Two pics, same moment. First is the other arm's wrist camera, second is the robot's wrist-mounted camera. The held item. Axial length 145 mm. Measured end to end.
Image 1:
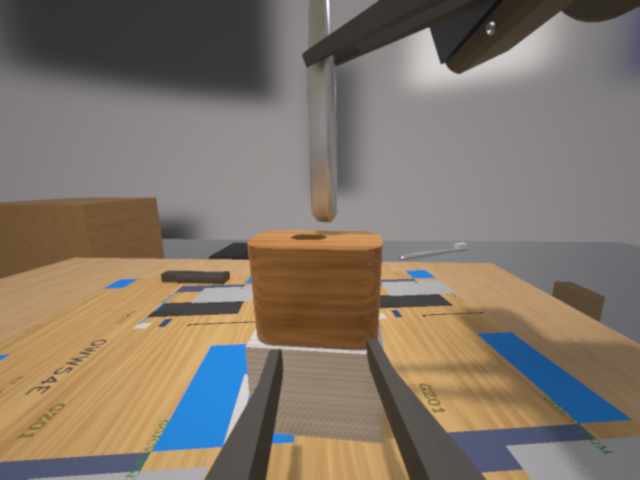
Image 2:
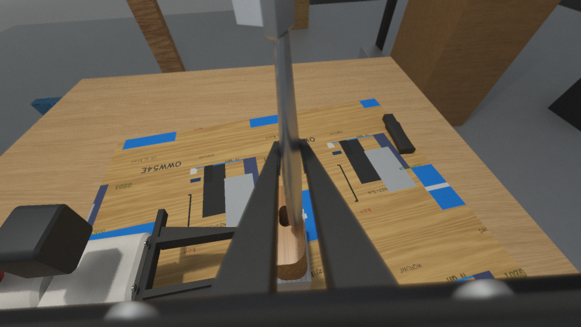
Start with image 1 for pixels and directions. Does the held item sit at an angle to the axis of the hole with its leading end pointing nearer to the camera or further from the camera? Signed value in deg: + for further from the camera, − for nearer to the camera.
-3

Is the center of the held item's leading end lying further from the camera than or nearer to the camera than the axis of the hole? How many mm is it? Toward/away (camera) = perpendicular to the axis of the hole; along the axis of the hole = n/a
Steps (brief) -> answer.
Image 1: leading end at x=324, y=221, hole at x=308, y=237
Image 2: leading end at x=295, y=219, hole at x=285, y=215
Let g be the gap along the axis, d the offset away from image 1's camera, and s the offset to the right in image 1
s ≈ 7.8 mm
In image 1 it looks 7.7 mm out along the axis: 0.96 g + 0.28 d - 0.01 s = 7.7
In image 2 it looks 6.4 mm across the axis (right is positive): 1.0 d - 0.07 s = 6.4
Solving: g = 6.1 mm, d = 6.9 mm
Final answer: Further, 6.9 mm

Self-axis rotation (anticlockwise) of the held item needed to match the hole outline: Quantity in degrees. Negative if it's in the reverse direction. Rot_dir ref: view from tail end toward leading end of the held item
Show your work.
Across its leading end, its midline runs from x=317, y=220 to x=331, y=222
Matched to the hole, that would run from x=315, y=221 to x=332, y=221
So it's rolled about 29° clockwise
Final answer: +29

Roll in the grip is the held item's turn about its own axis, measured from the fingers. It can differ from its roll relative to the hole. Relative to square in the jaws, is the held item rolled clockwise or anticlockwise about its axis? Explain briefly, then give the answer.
Across its leading end, its midline runs from x=317, y=220 to x=331, y=222
Square in the fingers, that would run from x=315, y=221 to x=332, y=221
So it's rolled about 29° clockwise
Final answer: Clockwise

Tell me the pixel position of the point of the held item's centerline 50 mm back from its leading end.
x=321, y=113

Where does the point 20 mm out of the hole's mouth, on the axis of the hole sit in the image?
x=307, y=195

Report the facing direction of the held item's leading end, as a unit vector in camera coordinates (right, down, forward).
[0.03, 0.97, 0.24]

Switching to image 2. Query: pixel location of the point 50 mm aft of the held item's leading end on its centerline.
x=292, y=178

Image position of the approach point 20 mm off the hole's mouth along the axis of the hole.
x=282, y=202

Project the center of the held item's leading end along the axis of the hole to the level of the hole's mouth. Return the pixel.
x=296, y=223

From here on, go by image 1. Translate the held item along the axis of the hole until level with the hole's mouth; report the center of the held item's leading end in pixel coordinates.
x=324, y=232
